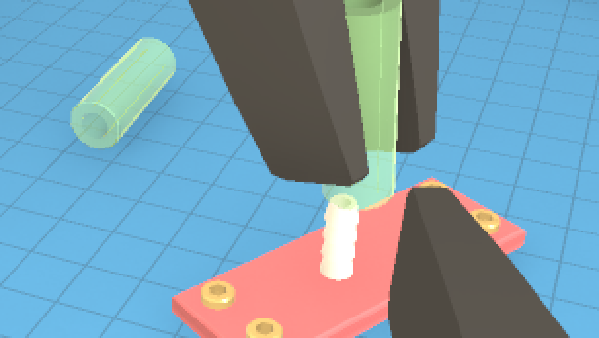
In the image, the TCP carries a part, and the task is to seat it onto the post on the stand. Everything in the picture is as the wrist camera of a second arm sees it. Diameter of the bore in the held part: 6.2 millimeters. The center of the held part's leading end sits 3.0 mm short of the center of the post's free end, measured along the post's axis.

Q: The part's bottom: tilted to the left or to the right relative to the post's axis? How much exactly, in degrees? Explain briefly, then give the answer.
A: Bottom at [358, 191]
30 mm back along its center line: [361, 18]
If it were straight, that would be at [377, 18]
The difference has a component of 16.0 px to the left
At about 6.97 px/mm, that's 16.0 / 6.97 = 2.3 mm
Its tail end leans asin(2.3 / 30) = 4° that way, so its bottom points to the right
Answer: Right, 4°
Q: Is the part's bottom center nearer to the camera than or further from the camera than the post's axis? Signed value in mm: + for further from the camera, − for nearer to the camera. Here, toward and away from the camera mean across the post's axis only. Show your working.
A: Bottom at [358, 191], post at [343, 202]
Gap along the axis ≈ 3.0 mm
Pushed straight on, it lands at [356, 207]
Its miss has a component of 4.0 px nearer to the camera
Scale that way ≈ 3.36 px/mm
Offset = 4.0 / 3.36 = 1.2 mm
Answer: -1.2
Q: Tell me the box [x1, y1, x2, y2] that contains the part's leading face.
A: [322, 173, 394, 211]
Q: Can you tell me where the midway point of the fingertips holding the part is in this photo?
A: [354, 164]
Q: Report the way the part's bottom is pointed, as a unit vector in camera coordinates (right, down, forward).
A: [0.09, 0.82, 0.56]
